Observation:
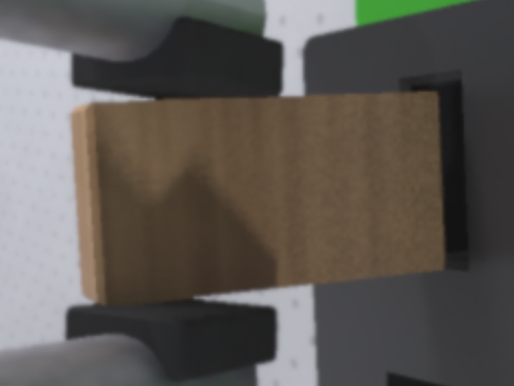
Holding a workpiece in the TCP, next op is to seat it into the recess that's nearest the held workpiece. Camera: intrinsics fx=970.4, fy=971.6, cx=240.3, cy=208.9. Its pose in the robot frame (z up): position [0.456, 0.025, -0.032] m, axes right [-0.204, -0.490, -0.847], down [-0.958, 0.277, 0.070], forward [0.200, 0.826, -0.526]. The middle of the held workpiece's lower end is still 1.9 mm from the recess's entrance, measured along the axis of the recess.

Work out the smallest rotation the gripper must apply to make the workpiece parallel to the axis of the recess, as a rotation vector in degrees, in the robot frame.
[9, -2, 0]
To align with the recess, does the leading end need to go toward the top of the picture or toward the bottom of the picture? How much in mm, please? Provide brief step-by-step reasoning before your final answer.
Leading end at (426, 180), recess at (432, 171)
Gap along the axis ≈ 1.9 mm
Pushed straight in, it lands at (437, 179)
Its miss has a component of 8.3 px toward the bottom of the picture
Scale that way ≈ 7.4 px/mm
Offset = 8.3 / 7.4 = 1.1 mm
=> Up, 1.1 mm
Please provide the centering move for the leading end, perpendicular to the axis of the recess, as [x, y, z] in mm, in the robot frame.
[1.3, 0.4, 0.0]
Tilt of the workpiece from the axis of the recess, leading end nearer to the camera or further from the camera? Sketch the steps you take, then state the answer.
If it were straight, the workpiece would be seen about 47° from end-on
It's seen about 57° from end-on
Its tail end leans 57 - 47 = 10° further from the camera, so its leading end points nearer to the camera
=> Nearer
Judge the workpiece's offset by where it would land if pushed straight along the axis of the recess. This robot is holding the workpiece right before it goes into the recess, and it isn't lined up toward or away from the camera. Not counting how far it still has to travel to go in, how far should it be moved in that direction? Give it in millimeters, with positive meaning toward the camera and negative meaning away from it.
-0.7 mm
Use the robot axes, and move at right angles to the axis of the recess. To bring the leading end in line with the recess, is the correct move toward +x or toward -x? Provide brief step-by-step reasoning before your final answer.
Move toward the bottom of the picture ≈ -1.1 mm, along [-0.97, 0.26, 0.00]
Move further from the camera ≈ 0.7 mm, along [0.26, 0.97, 0.00]
x: -1.1 × -0.97 + 0.7 × 0.26 = 1.2 mm
=> +x
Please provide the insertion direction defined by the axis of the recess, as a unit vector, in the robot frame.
[0.00, 0.00, -1.00]
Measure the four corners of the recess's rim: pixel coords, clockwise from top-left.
(404, 85), (455, 78), (462, 262), (411, 257)
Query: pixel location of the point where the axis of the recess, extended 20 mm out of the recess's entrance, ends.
(313, 179)
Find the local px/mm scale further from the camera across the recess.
5.1
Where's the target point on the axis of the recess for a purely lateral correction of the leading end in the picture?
(422, 172)
